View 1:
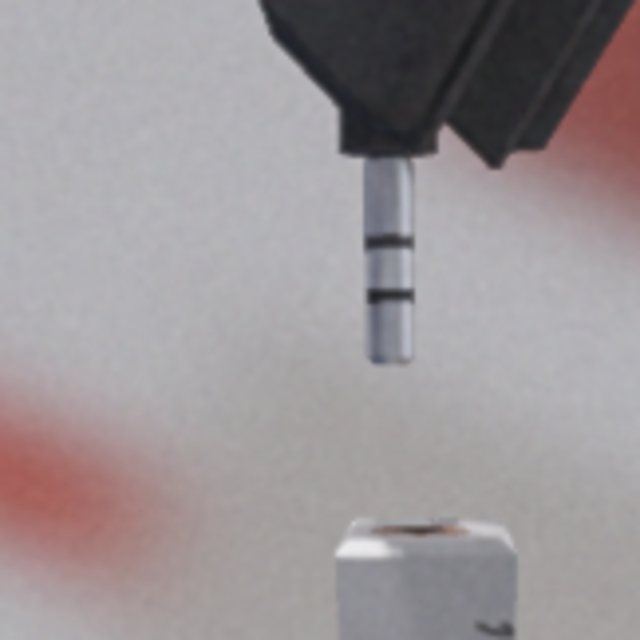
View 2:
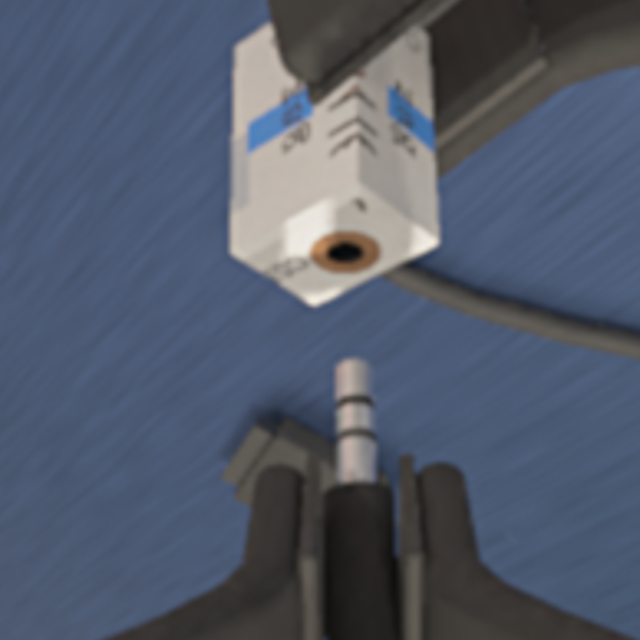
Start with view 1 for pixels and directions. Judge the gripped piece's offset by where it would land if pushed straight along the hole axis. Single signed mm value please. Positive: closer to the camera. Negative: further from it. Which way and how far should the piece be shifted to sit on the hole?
1
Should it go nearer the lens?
Yes
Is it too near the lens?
No
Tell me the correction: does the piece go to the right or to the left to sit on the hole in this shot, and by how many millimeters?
To the right, 2 millimeters
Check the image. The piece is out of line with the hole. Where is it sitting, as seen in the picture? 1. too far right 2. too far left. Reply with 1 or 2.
2
